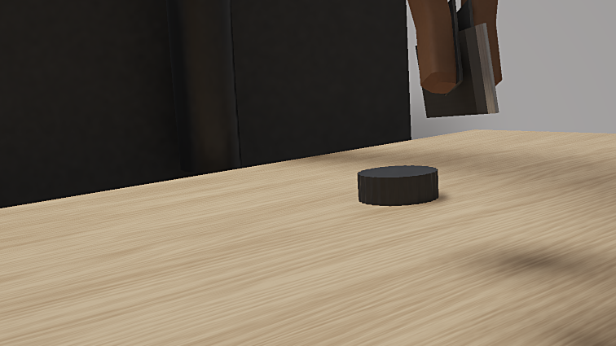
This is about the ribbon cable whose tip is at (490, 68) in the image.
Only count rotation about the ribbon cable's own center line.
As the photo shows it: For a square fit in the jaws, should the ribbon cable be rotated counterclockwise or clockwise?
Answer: Clockwise

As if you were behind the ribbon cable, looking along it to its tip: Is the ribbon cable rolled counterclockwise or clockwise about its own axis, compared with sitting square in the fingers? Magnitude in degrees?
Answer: Clockwise, 14°

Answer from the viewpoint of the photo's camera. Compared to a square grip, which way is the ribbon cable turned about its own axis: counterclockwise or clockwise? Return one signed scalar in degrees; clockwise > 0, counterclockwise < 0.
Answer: -14
